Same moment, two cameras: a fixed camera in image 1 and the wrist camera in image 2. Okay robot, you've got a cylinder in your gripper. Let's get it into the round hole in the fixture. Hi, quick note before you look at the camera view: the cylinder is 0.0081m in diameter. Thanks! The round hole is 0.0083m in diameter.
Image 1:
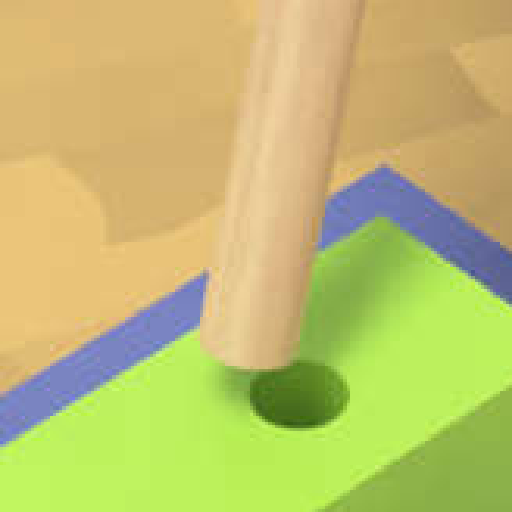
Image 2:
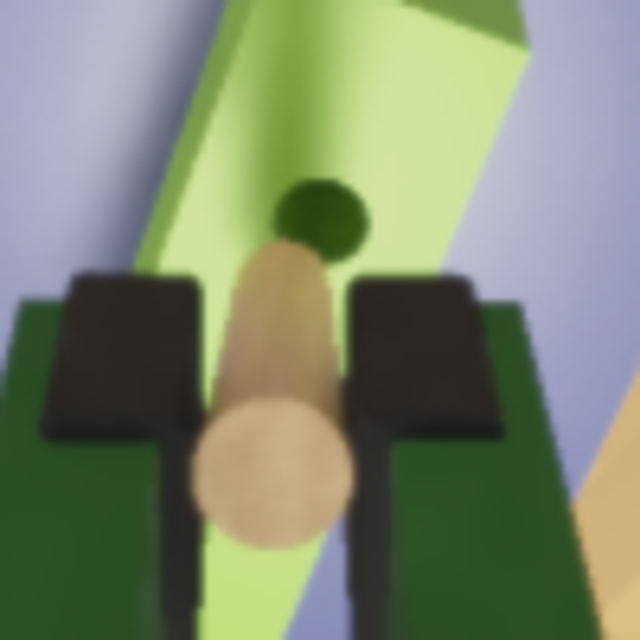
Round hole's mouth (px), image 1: (298, 394)
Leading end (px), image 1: (246, 345)
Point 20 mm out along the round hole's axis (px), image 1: (301, 212)
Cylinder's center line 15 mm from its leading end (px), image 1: (278, 181)
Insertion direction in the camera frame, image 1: [-0.03, 0.76, 0.65]
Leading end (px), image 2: (282, 289)
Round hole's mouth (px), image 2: (321, 223)
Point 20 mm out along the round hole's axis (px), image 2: (318, 328)
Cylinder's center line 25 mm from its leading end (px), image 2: (280, 333)
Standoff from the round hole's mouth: 6.7 mm
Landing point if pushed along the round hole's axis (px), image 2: (284, 255)
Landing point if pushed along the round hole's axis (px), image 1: (246, 405)

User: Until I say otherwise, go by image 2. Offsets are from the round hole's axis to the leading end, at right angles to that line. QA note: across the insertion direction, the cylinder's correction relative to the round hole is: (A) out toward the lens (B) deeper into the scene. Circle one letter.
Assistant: A

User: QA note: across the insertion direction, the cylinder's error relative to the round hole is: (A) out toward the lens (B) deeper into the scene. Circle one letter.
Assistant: B

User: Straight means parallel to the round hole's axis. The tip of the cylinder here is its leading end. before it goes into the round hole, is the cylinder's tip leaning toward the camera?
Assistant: no

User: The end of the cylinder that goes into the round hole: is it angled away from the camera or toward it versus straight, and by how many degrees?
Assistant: Away from the camera, 18.4°

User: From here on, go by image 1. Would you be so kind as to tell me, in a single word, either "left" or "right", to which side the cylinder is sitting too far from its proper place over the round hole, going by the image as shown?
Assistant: left

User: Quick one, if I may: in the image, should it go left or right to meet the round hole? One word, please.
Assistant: right
